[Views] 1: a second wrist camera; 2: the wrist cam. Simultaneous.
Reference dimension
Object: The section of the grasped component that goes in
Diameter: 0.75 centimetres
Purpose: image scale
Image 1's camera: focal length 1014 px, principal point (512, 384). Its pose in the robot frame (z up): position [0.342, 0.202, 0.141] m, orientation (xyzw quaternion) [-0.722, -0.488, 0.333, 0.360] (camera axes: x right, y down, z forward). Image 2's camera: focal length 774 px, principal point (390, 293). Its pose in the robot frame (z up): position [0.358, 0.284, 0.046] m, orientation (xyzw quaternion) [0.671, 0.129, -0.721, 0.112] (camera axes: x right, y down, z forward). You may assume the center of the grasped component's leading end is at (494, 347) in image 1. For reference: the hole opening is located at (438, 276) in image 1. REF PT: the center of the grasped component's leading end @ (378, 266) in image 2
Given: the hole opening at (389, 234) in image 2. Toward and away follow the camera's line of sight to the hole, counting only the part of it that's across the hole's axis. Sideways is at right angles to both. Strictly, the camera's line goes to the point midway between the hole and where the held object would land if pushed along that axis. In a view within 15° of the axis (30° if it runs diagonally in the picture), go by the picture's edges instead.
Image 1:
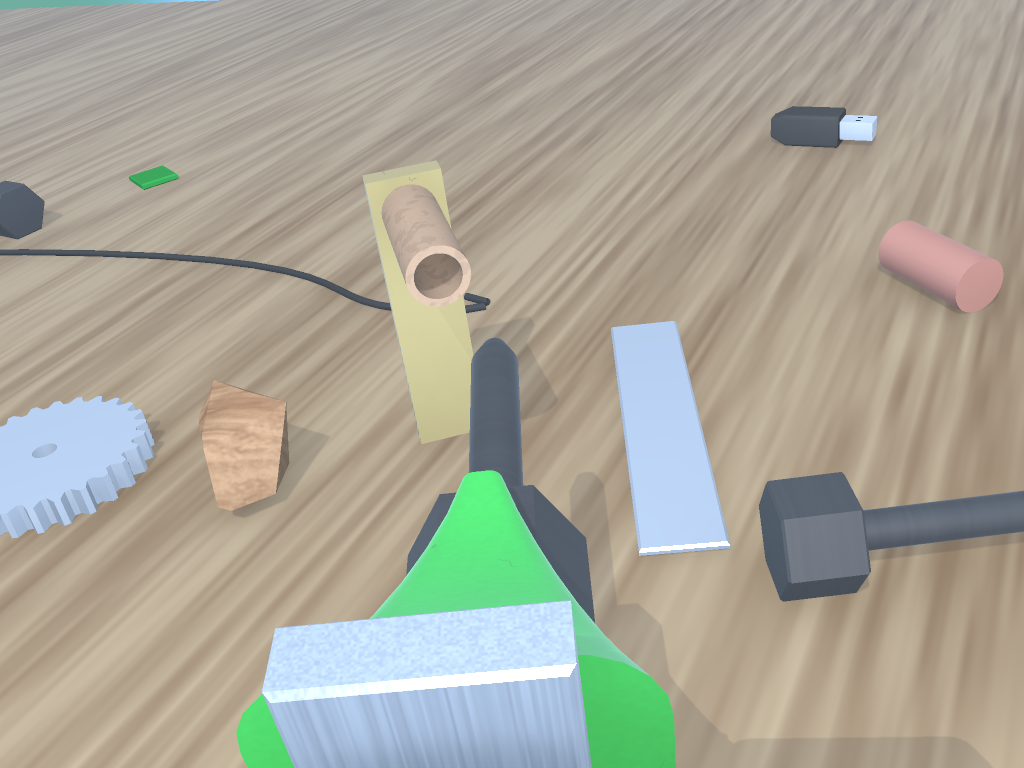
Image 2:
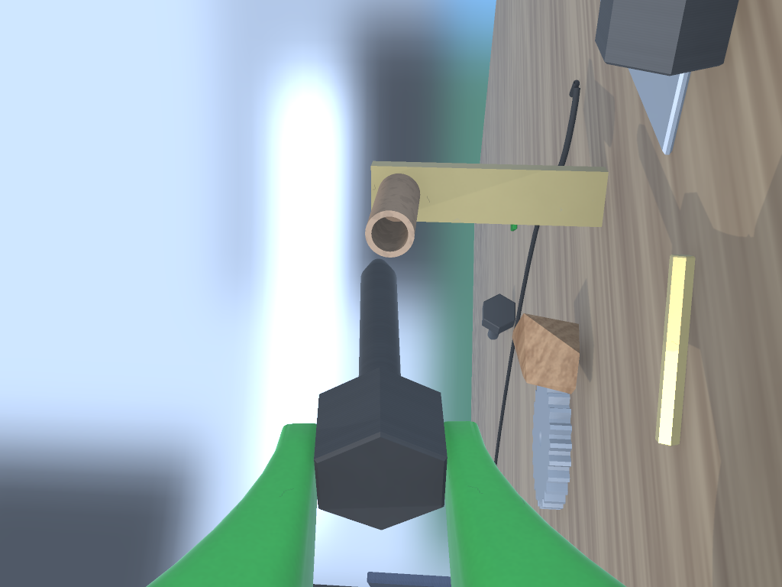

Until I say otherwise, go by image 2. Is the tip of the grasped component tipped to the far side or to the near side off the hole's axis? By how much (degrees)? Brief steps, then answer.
Tip at (378, 266)
50 mm back along its center line: (380, 442)
If it were straight, that would be at (349, 385)
The difference has a component of 54.2 px to the far side
At about 5.36 px/mm, that's 54.2 / 5.36 = 10.1 mm
Its back end leans asin(10.1 / 50) = 12° that way, so its tip points to the near side
=> Near side, 12 degrees
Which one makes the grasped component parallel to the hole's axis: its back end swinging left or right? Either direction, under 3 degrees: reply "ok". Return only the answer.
Left
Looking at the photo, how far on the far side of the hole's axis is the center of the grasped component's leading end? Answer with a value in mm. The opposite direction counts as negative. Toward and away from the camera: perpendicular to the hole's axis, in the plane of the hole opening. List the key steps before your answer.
Image 2: tip at (378, 266), hole at (389, 234)
Image 1: tip at (494, 347), hole at (438, 276)
Let g be the gap along the axis, d the offset away from image 2's camera, and s the offset to the right in image 2
s ≈ -0.8 mm
In image 2 it looks 7.2 mm out along the axis: 0.34 g + 0.94 d + 0.01 s = 7.2
In image 1 it looks 14.2 mm out along the axis: 0.43 g - 0.37 d + 0.82 s = 14.2
Solving: g = 31.4 mm, d = -3.7 mm
=> -3.7
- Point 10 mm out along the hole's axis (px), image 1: (447, 298)
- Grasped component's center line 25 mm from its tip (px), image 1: (495, 447)
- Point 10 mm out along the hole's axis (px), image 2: (386, 248)
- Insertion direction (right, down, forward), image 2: [0.07, -0.40, 0.91]
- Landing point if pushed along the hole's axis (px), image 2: (389, 219)
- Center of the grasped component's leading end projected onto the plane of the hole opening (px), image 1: (458, 272)
